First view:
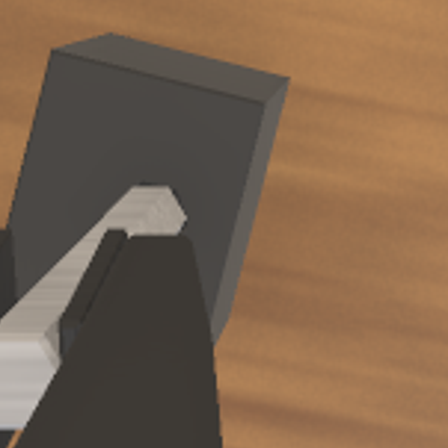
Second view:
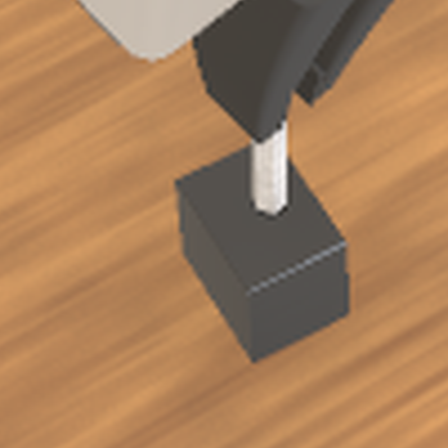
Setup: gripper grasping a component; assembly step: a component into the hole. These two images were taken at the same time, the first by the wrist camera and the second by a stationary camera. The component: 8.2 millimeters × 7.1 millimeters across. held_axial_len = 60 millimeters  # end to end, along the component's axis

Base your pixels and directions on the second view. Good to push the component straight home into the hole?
Not yet. Turn the component 14° clockwise, as seen from its rear end. Then guide it straight in.
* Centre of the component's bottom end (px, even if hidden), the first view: [151, 216]
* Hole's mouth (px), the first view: [150, 217]
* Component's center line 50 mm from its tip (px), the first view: [47, 342]
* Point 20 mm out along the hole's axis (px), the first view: [114, 254]
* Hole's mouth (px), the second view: [270, 201]
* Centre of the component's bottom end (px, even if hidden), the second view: [270, 200]
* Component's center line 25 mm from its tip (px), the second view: [269, 140]
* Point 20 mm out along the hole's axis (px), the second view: [267, 153]
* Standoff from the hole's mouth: 0 mm
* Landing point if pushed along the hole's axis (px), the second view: [270, 200]
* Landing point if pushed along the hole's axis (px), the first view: [151, 216]
